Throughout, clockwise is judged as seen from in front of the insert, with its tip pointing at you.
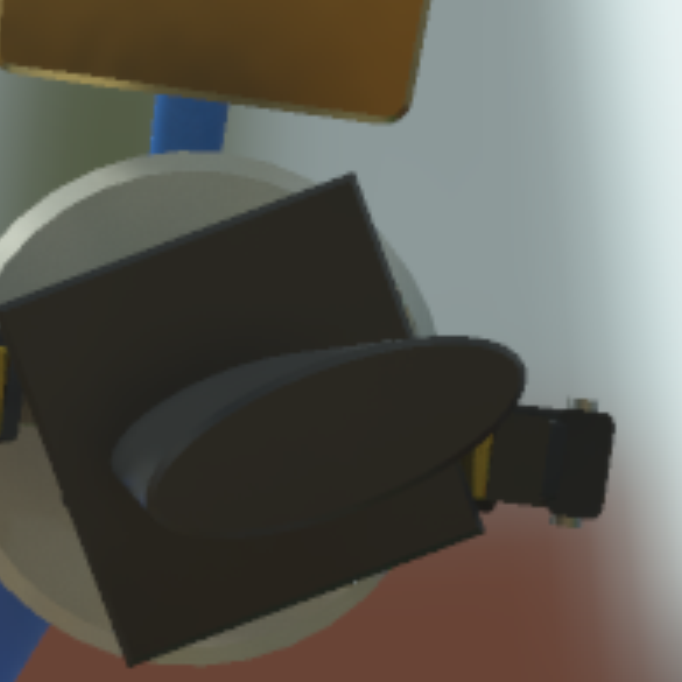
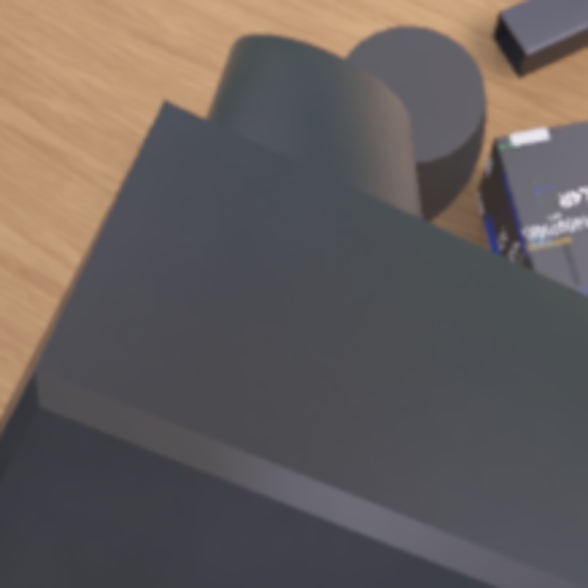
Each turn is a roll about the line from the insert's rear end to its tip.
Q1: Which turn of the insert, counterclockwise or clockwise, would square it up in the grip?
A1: clockwise
